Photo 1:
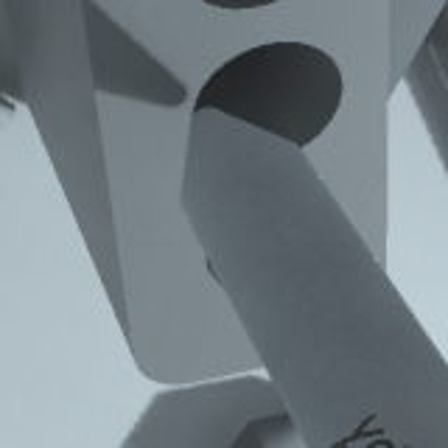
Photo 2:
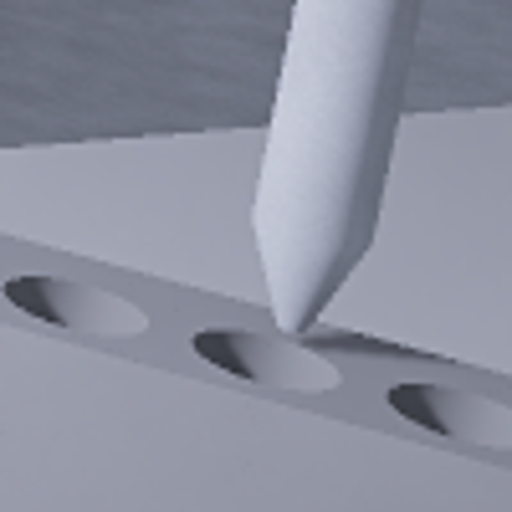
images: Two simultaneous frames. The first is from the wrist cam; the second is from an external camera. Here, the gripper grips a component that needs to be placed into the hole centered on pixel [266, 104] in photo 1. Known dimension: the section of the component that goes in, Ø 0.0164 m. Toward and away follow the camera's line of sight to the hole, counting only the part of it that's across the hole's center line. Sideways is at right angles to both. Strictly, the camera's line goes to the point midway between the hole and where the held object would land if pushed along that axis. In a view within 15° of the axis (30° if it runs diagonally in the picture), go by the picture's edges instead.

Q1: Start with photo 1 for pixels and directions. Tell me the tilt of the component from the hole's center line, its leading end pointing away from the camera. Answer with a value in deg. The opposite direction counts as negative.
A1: -3
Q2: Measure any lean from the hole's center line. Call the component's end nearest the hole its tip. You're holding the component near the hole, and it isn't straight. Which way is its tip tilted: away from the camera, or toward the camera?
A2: toward
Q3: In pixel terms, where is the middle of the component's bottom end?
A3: [205, 119]
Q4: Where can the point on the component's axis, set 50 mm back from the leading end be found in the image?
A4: [367, 392]
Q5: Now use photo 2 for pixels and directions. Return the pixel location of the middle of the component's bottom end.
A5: [291, 327]
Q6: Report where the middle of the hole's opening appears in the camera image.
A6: [266, 359]
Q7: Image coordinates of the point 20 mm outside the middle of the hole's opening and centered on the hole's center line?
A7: [301, 224]
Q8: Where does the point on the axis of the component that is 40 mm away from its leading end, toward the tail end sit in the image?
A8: [348, 55]
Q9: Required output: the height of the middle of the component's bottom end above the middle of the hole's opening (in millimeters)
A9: 2.5 mm
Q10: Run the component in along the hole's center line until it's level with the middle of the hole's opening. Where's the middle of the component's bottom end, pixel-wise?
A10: [287, 344]
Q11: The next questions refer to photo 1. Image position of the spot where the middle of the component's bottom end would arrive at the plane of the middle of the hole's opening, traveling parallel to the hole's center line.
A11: [199, 109]
